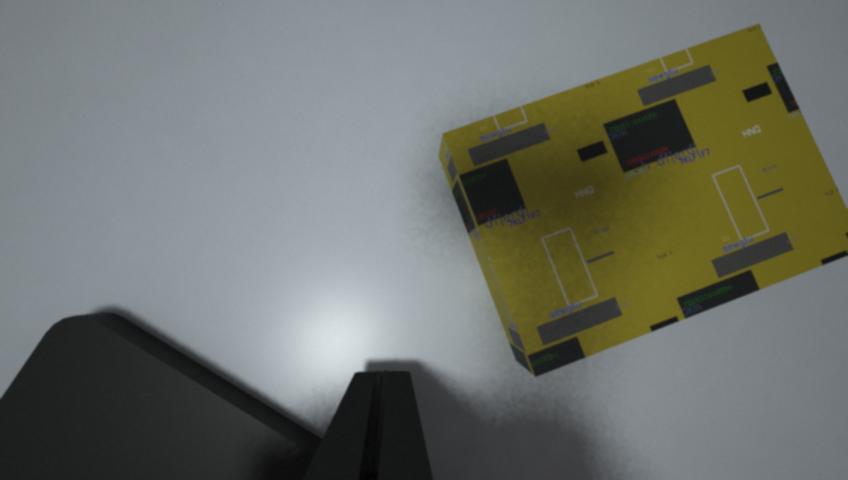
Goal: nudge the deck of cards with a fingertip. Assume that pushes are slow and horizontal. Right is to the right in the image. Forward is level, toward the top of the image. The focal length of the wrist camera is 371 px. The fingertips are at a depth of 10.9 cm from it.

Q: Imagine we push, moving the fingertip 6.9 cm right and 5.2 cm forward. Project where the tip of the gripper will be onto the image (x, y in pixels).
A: (609, 202)

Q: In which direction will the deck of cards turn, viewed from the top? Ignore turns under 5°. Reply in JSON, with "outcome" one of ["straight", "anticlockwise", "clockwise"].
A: {"outcome": "straight"}
